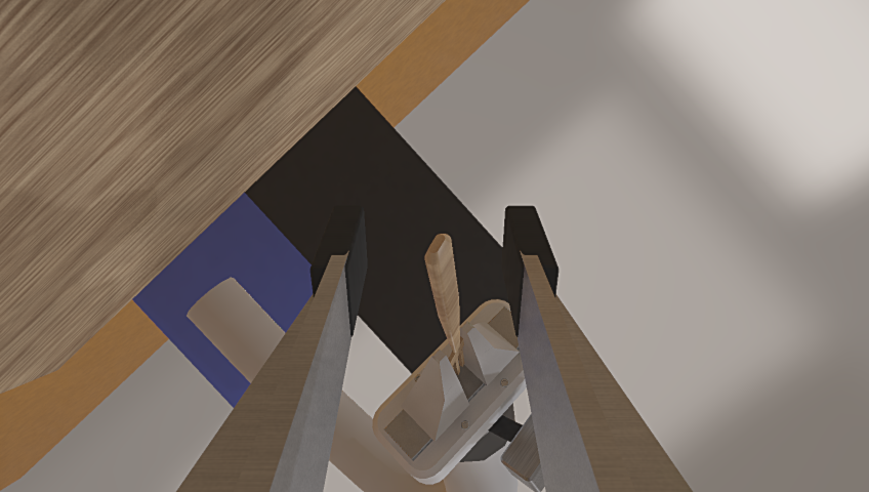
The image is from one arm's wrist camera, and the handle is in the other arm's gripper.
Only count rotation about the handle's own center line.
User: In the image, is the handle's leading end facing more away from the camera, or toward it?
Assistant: Toward

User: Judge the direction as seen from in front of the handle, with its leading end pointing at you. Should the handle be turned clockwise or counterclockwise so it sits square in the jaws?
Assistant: Clockwise
